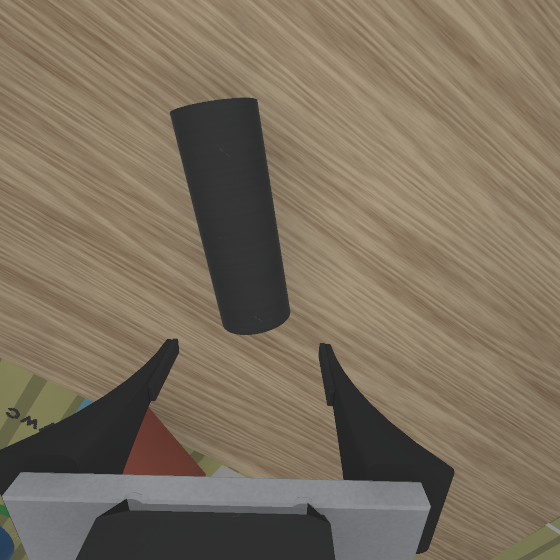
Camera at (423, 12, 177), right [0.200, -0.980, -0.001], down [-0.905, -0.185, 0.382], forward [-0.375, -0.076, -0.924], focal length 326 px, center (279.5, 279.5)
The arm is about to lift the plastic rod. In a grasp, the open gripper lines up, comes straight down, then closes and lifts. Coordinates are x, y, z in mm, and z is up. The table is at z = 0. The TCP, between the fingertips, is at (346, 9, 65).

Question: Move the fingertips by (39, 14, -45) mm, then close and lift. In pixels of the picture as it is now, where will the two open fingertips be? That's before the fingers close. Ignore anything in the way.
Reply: (182, 220) and (299, 224)

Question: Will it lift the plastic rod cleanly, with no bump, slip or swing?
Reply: Yes.

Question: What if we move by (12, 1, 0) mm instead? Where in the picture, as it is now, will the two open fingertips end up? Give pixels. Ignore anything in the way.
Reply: (179, 319) and (324, 323)

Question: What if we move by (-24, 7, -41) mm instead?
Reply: (182, 337) and (286, 340)

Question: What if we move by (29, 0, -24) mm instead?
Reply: (200, 260) and (328, 264)

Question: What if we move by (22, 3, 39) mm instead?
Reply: (132, 356) and (343, 363)

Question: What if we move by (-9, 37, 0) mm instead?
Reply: (87, 347) and (226, 351)

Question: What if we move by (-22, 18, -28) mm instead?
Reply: (154, 344) and (267, 347)

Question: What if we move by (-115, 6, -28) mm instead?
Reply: (166, 472) and (258, 474)
